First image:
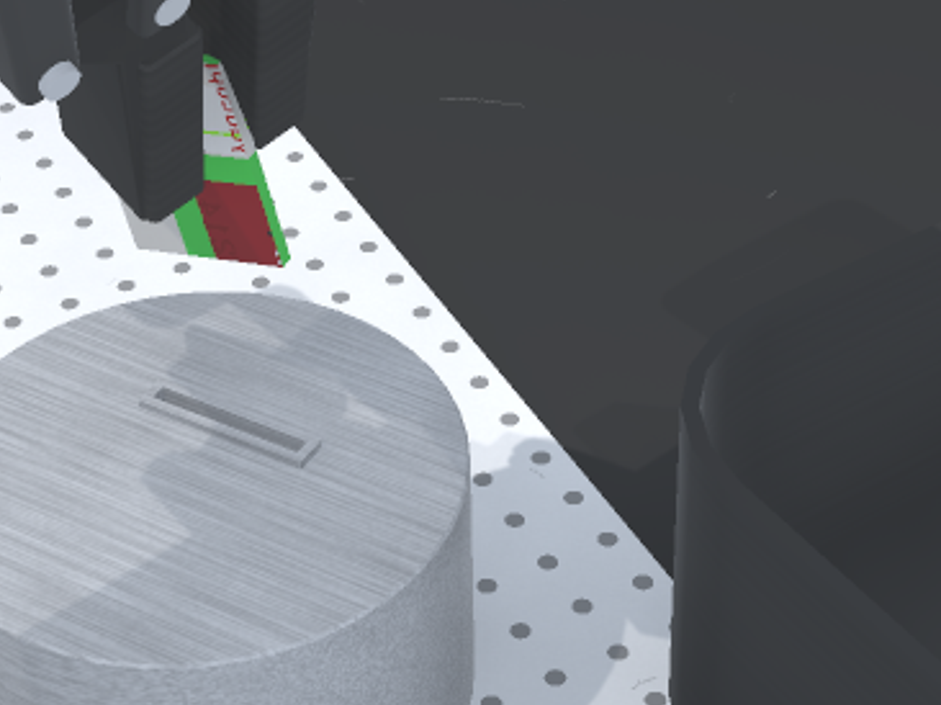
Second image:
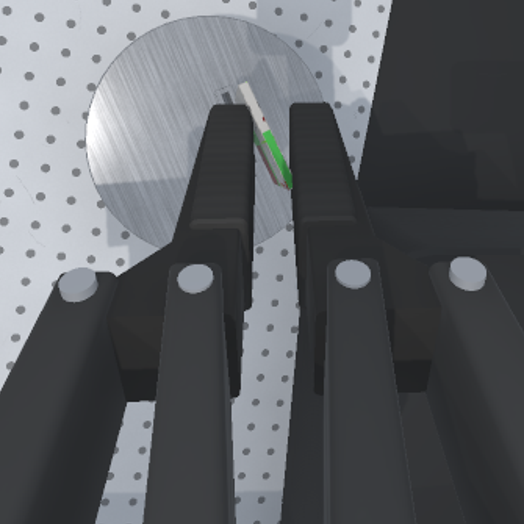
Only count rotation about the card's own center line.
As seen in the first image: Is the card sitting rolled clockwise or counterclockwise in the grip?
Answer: counterclockwise
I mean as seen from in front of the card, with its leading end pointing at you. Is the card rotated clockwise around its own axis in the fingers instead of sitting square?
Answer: yes
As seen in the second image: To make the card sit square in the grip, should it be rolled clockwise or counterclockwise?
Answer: clockwise
